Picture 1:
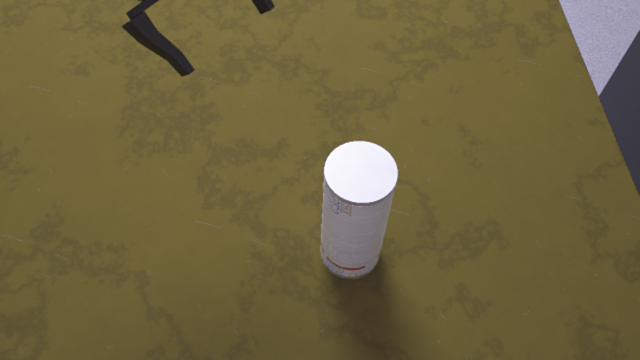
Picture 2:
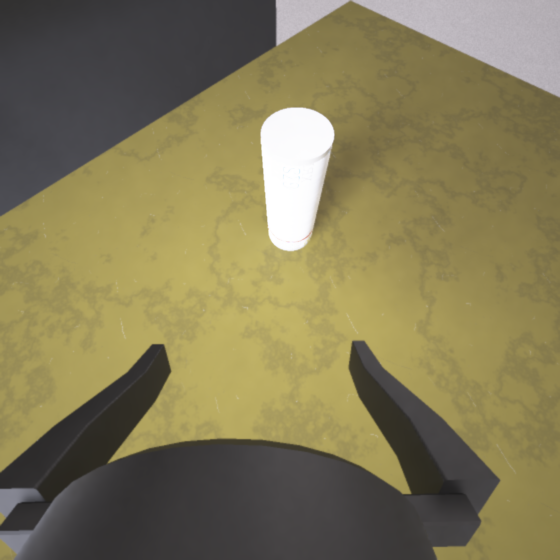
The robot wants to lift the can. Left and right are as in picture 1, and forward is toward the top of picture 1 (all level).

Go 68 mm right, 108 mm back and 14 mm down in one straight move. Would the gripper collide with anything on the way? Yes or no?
No
